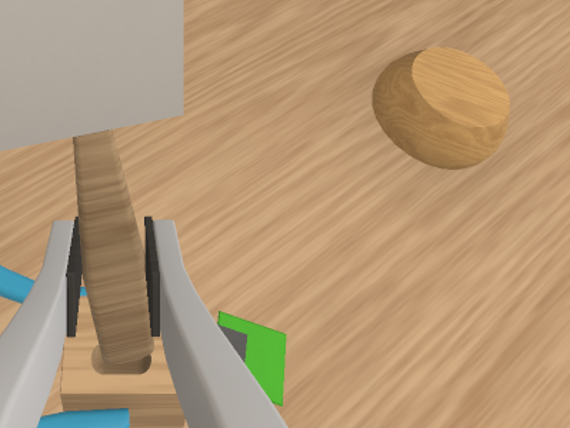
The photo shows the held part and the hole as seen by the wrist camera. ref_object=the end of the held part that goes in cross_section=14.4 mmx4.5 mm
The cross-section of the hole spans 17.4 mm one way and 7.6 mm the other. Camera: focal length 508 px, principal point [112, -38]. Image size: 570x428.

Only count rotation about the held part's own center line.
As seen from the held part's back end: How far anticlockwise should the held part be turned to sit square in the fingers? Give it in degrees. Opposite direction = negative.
-10
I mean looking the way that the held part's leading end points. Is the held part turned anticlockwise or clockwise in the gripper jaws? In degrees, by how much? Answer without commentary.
10° anticlockwise
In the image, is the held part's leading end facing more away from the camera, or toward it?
Away
